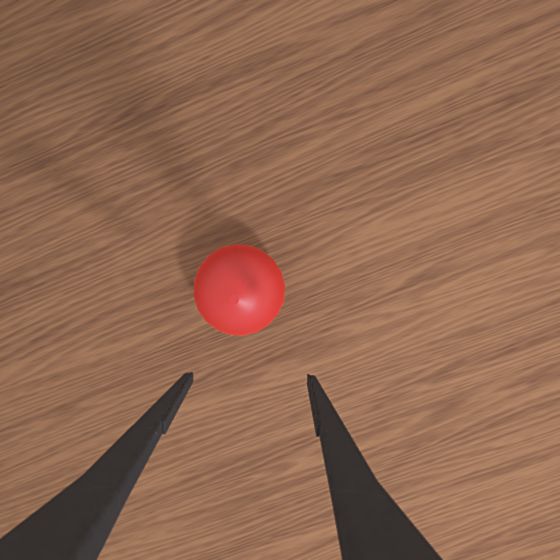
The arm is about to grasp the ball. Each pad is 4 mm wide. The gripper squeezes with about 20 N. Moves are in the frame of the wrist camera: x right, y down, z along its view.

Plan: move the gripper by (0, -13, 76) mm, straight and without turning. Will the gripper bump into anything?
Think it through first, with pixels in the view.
Path of the gripper's tip: (250, 377) to (260, 322)
Height above the table: 106 mm to 29 mm
After 61 mm, a finger hits the ball at (218, 327).
Answer: Yes.

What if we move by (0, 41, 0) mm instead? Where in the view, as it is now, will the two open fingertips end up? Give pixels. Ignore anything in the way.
(193, 478) and (306, 480)

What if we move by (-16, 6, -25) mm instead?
(126, 415) and (264, 417)

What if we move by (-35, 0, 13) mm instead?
(120, 368) and (225, 370)

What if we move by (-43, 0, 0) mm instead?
(87, 376) and (200, 378)

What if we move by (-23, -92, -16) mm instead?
(118, 132) and (247, 136)

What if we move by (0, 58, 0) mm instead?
(193, 518) and (306, 520)

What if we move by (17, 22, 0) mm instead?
(236, 431) and (349, 433)
